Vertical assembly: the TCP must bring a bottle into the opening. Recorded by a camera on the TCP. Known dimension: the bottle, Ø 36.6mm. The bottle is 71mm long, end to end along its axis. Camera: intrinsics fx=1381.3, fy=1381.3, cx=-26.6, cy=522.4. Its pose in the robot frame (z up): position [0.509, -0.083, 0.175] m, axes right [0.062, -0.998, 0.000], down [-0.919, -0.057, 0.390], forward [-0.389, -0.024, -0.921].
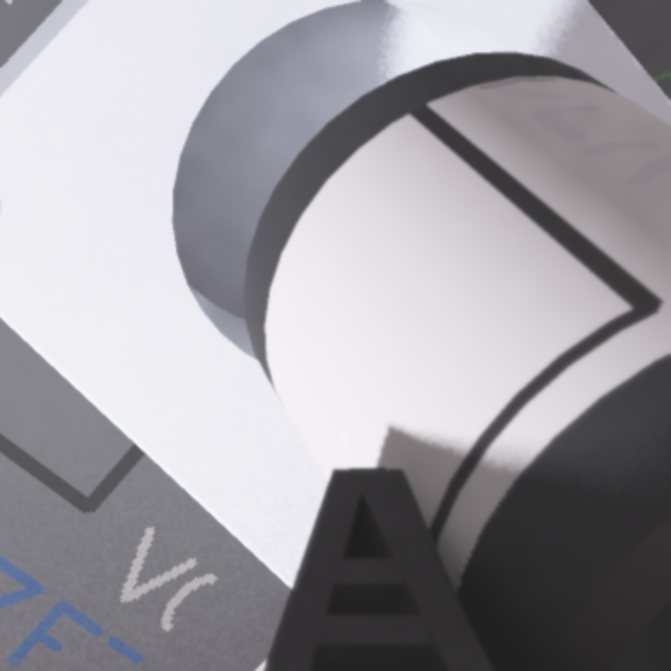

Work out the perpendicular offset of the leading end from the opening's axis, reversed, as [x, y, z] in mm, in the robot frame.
[0.9, 1.6, 0.0]
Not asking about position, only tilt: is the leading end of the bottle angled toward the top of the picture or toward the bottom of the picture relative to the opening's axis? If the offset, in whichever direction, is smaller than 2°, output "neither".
Up
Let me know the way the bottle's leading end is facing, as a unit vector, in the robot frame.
[0.20, 0.13, -0.97]
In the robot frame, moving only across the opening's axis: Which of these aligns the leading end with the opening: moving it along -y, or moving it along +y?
+y
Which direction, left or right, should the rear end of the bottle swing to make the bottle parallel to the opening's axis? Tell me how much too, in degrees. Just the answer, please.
7° left
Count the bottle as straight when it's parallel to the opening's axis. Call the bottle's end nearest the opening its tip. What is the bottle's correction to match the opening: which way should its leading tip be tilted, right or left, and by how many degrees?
Right, 7 degrees
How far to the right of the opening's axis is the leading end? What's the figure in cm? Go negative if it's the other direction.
+0.16
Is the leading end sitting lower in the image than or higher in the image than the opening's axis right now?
Lower
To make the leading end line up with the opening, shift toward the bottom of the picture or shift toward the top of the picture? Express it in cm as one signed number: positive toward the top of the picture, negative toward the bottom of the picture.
+0.10
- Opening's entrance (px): (360, 200)
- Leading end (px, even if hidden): (439, 254)
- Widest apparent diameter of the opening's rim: 400 px
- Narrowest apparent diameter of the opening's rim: 358 px
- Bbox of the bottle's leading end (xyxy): [259, 70, 618, 412]
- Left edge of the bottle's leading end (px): (261, 263)
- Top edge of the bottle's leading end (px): (482, 69)
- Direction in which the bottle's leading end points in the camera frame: [-0.12, -0.57, 0.81]
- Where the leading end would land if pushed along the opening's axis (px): (375, 210)
